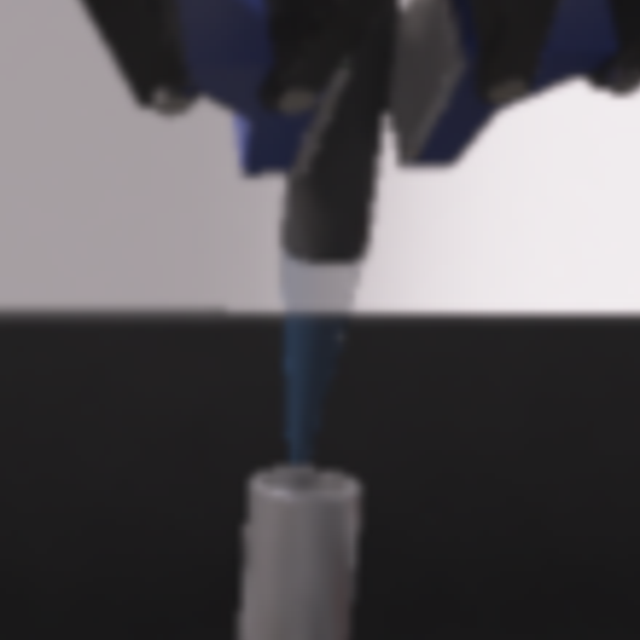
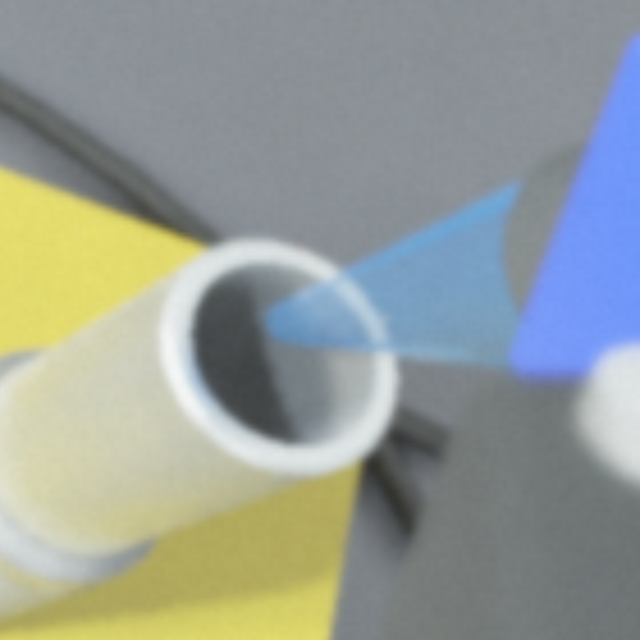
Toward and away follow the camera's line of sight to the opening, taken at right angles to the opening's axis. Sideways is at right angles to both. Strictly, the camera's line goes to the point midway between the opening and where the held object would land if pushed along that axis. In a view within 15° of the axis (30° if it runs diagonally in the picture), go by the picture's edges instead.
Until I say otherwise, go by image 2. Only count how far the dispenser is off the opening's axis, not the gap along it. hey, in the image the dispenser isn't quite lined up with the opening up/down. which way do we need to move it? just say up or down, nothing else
down
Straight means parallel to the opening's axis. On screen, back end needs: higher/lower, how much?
Higher, 9°
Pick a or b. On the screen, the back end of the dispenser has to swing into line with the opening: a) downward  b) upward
b
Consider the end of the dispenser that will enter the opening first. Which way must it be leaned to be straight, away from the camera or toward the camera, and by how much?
Toward the camera, 5°
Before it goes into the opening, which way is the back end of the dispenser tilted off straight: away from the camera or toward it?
The back end is tilted 5° toward the camera.
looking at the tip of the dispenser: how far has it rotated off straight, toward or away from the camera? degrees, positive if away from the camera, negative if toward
+5°
